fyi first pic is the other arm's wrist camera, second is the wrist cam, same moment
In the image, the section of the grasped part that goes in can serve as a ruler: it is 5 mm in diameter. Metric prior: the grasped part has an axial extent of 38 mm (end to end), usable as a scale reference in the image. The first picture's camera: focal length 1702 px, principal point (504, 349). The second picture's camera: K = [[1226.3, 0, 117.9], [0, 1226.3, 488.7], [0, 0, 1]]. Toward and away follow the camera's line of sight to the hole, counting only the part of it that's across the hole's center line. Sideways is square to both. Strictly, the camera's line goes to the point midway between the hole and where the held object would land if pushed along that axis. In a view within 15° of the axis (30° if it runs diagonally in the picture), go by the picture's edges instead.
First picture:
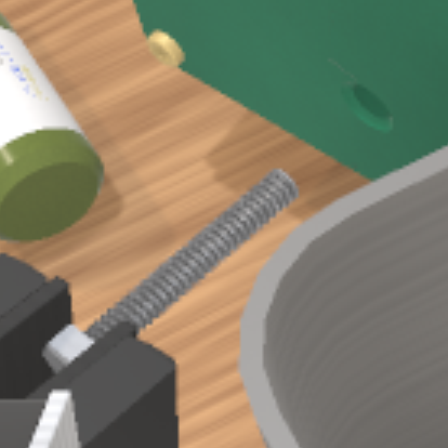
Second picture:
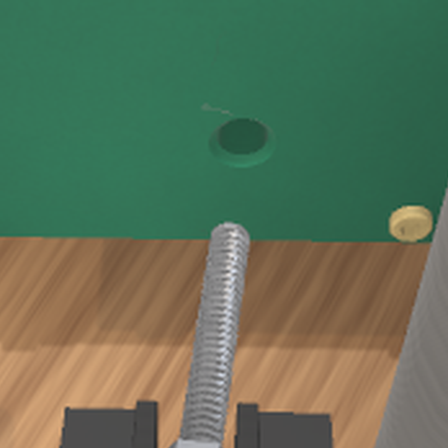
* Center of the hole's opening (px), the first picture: (367, 106)
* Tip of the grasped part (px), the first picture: (286, 182)
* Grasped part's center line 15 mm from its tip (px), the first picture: (202, 254)
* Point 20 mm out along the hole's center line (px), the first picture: (273, 212)
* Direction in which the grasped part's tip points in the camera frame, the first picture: [0.65, -0.64, 0.40]
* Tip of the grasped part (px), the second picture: (230, 235)
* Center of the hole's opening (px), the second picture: (242, 143)
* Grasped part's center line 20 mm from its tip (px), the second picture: (212, 362)
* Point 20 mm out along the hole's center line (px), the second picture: (241, 266)
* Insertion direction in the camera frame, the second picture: [0.05, -0.88, 0.47]
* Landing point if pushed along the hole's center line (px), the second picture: (231, 142)
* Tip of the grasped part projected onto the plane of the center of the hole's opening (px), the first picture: (358, 101)
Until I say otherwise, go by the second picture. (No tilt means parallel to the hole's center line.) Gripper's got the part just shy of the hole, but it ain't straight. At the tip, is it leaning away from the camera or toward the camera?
Away
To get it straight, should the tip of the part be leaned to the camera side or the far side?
Lean it 5° to the camera side.
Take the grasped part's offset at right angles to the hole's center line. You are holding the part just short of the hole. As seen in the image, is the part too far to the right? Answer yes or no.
No
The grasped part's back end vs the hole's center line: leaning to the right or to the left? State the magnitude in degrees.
5 degrees left
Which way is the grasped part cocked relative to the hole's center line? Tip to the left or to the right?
Right
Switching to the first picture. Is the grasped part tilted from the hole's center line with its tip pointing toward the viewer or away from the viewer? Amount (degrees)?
1 degree away
